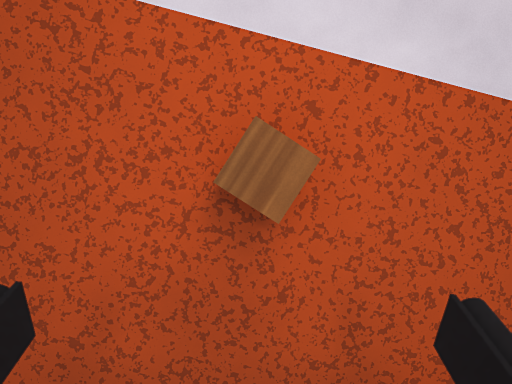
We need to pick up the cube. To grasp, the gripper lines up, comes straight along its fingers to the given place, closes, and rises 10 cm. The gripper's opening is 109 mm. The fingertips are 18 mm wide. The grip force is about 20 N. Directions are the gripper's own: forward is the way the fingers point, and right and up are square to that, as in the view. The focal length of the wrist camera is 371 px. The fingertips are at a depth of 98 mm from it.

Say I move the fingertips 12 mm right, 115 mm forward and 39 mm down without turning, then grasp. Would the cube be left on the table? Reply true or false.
true

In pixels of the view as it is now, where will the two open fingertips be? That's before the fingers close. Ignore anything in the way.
(169, 224) and (353, 231)
